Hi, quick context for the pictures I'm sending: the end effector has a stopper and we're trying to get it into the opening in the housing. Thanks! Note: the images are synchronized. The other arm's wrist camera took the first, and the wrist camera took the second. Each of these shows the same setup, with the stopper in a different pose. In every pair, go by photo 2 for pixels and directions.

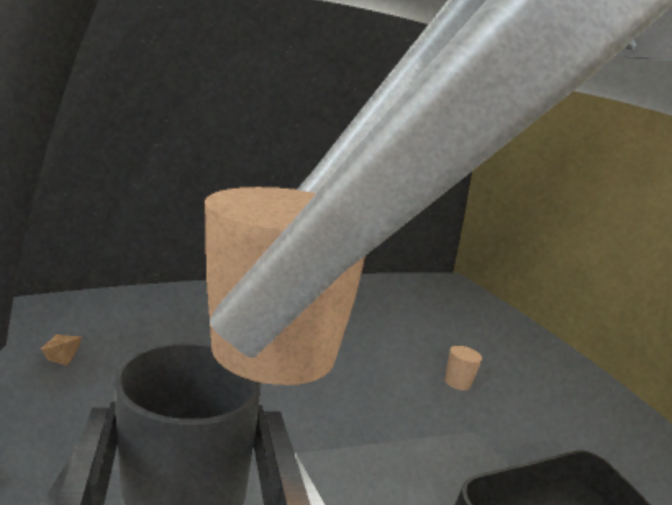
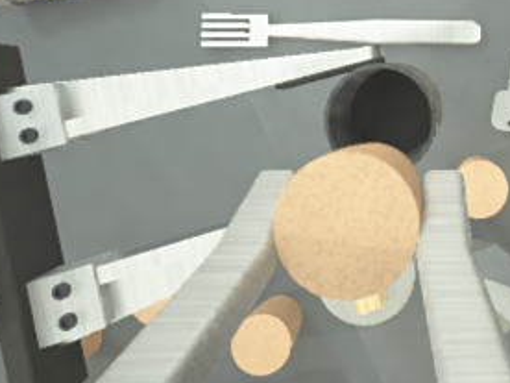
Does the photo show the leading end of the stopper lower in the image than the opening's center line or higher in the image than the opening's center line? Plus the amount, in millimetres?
17.6 mm lower

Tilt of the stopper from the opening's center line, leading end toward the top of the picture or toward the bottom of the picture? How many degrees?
0°

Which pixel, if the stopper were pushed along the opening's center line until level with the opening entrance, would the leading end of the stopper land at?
(379, 182)

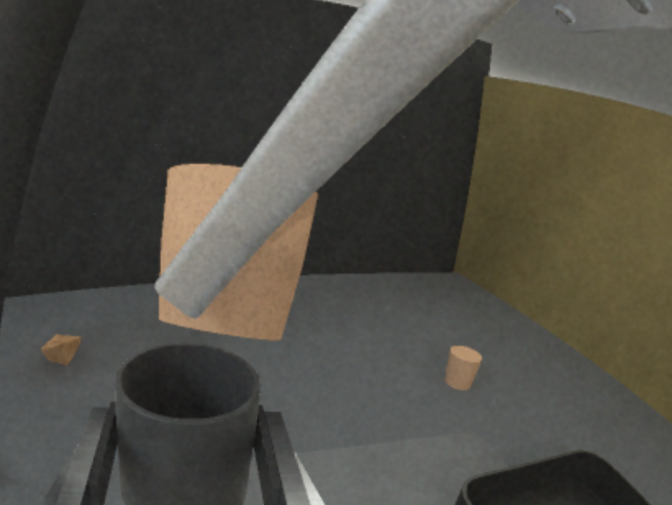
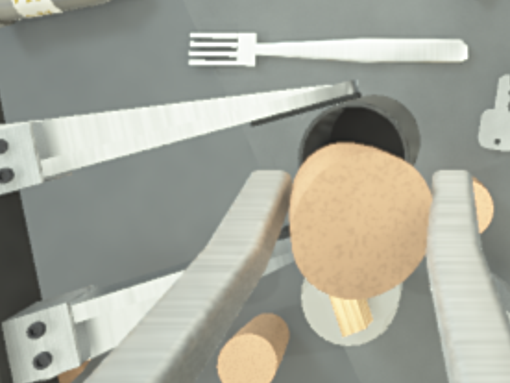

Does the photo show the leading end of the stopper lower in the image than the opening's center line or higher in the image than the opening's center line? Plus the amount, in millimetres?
6.3 mm lower

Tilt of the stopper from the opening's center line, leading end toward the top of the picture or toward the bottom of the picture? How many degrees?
1° up

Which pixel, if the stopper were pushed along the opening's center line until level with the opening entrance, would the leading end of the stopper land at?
(353, 180)

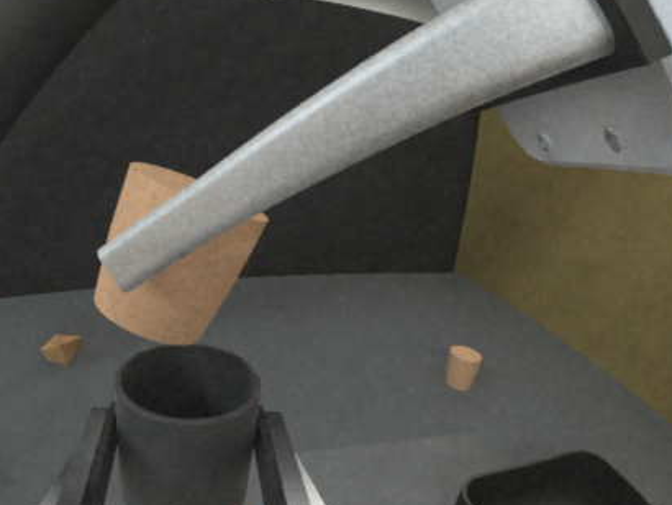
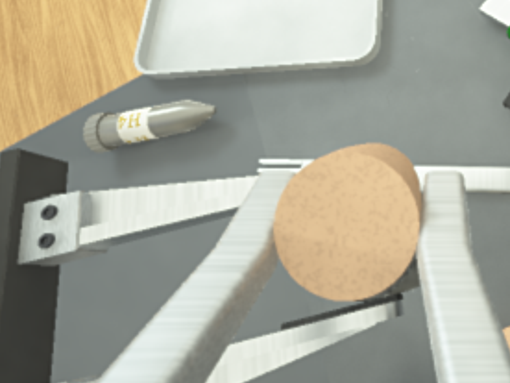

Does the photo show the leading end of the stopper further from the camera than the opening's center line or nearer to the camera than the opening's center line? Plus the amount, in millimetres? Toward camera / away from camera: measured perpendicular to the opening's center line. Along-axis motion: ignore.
4.1 mm nearer

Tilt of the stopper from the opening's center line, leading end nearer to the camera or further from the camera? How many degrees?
13° further

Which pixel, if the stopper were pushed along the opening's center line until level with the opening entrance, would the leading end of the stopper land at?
(386, 195)

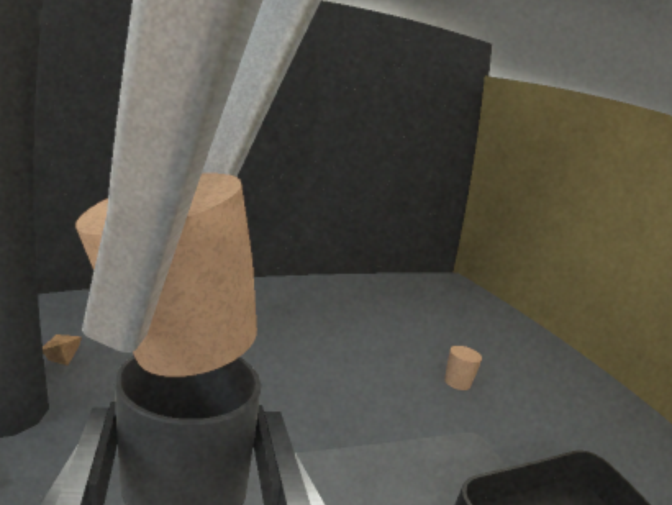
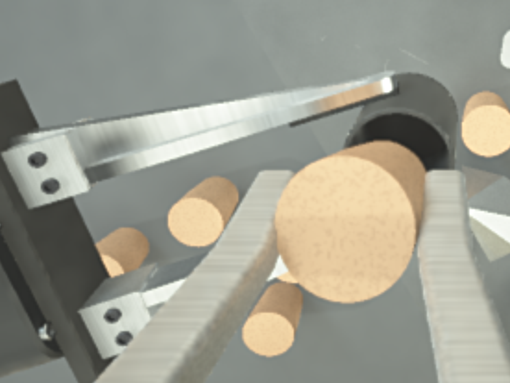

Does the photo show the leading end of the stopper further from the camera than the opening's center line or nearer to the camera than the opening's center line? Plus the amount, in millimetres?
2.7 mm further

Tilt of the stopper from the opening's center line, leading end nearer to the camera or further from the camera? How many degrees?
12° further

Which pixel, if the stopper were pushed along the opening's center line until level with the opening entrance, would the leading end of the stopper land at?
(388, 168)

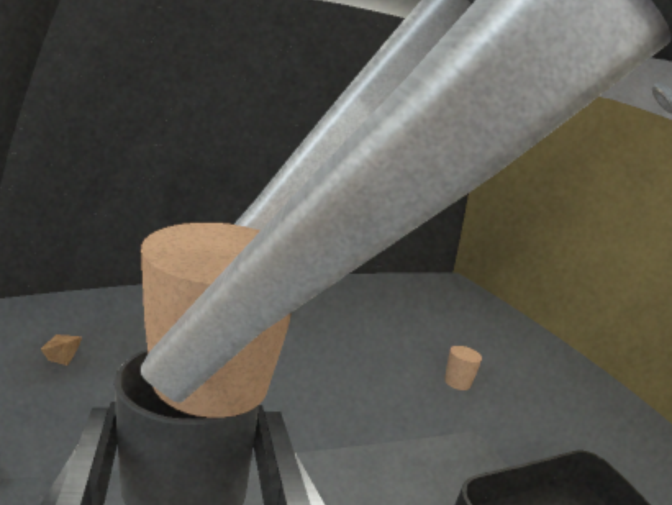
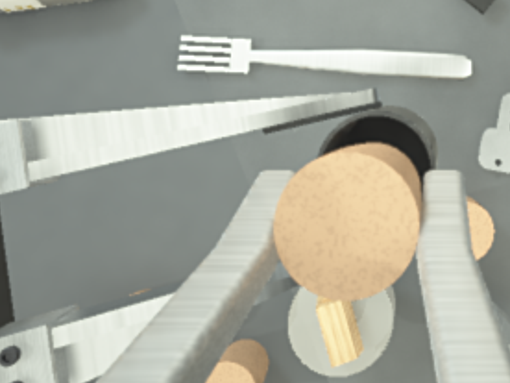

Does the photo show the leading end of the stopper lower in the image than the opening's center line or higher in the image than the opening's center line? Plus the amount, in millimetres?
4.9 mm lower

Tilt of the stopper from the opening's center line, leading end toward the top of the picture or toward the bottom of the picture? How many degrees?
2° up

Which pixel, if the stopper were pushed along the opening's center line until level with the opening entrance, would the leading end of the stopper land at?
(373, 190)

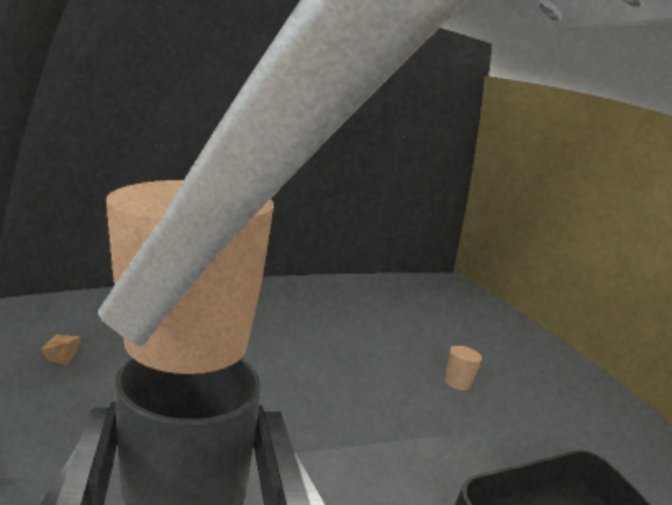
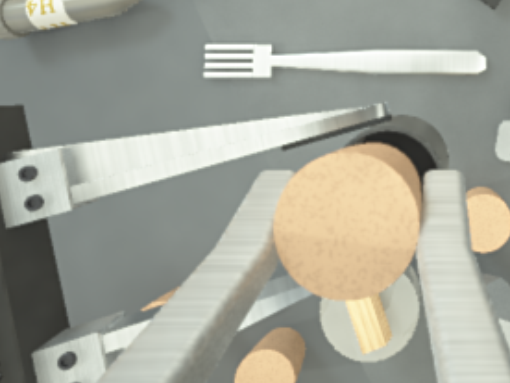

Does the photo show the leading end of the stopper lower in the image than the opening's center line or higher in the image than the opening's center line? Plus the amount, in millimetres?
0.2 mm higher

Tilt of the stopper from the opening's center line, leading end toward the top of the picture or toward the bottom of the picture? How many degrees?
0°

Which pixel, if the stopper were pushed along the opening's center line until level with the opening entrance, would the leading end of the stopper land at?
(379, 182)
